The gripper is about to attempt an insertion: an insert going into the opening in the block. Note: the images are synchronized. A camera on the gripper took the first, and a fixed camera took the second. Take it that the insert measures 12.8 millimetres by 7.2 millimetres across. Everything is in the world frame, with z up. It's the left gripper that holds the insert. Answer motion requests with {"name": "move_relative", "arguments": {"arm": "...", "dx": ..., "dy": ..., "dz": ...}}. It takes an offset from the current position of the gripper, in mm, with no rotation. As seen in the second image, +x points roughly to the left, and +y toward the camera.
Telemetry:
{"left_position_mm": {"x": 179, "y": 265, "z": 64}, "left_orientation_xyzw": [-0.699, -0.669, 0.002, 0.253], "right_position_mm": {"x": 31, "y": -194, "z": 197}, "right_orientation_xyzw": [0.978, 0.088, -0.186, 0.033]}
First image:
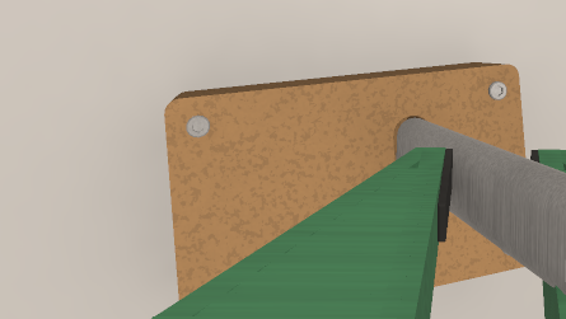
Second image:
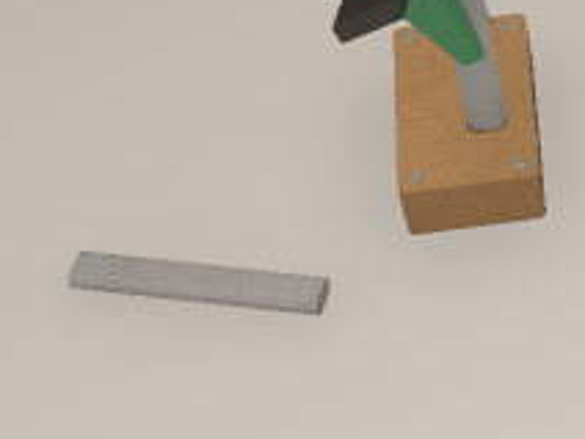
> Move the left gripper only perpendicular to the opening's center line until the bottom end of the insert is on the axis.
{"name": "move_relative", "arguments": {"arm": "left", "dx": 0, "dy": 0, "dz": 0}}
